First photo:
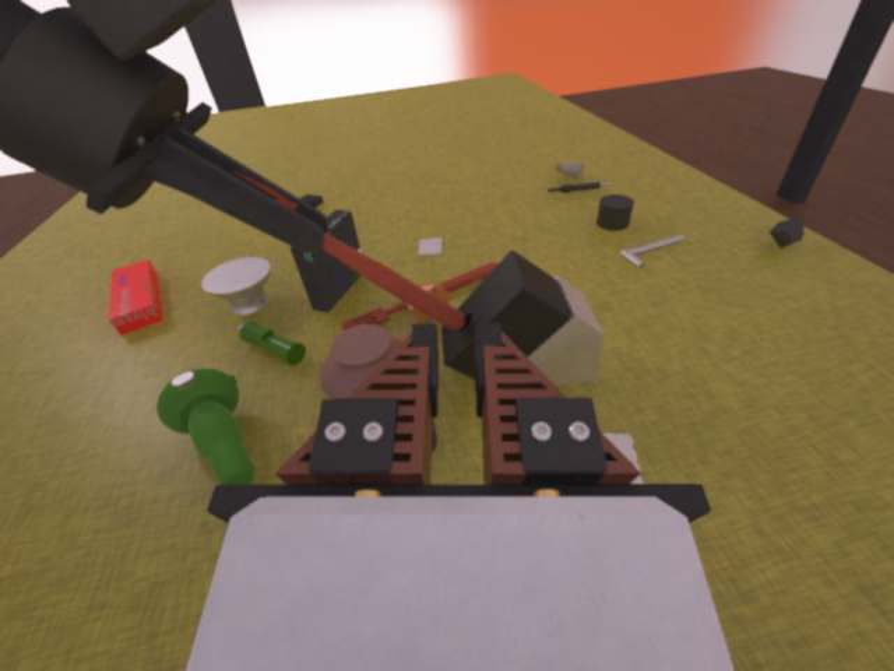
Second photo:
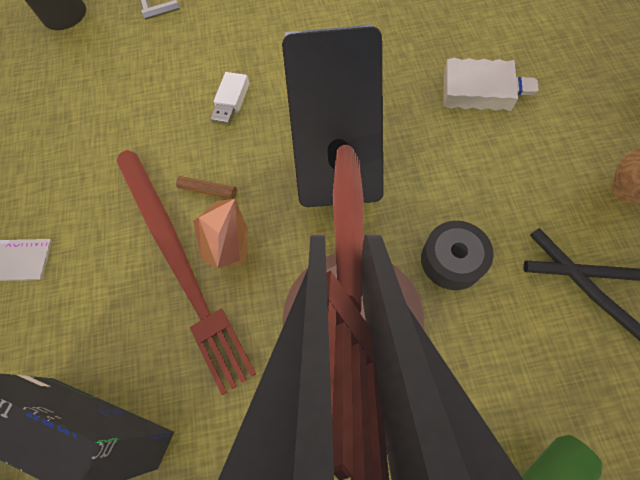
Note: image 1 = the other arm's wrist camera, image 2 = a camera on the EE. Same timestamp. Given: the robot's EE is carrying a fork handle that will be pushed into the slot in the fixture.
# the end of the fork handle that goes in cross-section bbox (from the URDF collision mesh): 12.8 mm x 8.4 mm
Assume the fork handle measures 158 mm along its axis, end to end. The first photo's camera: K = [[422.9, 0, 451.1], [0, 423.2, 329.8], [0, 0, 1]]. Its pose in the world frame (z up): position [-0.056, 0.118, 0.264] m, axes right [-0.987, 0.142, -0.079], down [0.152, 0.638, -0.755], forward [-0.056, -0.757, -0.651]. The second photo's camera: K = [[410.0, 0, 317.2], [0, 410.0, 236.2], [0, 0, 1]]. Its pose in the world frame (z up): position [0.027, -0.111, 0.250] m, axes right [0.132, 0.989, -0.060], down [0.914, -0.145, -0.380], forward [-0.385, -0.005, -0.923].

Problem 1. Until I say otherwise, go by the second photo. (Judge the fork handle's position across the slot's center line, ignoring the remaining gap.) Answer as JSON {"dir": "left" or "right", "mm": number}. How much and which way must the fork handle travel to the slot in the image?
{"dir": "left", "mm": 4}

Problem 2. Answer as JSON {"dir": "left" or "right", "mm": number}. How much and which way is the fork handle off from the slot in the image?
{"dir": "right", "mm": 4}

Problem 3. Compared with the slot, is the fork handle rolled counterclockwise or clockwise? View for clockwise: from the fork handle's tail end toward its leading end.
Counterclockwise

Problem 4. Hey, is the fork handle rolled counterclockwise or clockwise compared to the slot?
Counterclockwise

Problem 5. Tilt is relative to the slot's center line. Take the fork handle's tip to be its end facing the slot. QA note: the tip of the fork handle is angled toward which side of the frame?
Right

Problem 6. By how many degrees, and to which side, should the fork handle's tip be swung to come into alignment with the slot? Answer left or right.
3 degrees, left

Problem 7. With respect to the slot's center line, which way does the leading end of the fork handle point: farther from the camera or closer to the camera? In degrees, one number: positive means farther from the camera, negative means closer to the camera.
1

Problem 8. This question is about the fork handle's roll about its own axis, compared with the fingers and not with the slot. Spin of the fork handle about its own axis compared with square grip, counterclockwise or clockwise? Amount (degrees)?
Counterclockwise, 32°
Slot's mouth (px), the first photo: (464, 322)
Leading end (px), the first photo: (461, 324)
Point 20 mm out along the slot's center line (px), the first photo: (440, 308)
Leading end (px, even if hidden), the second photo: (347, 155)
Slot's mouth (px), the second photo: (338, 154)
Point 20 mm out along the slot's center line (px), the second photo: (341, 167)
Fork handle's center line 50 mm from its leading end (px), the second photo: (348, 192)
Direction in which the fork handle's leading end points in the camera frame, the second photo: [0.06, -0.44, 0.90]
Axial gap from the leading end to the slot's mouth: 3 mm
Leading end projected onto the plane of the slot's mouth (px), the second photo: (347, 154)
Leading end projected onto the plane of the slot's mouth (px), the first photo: (465, 326)
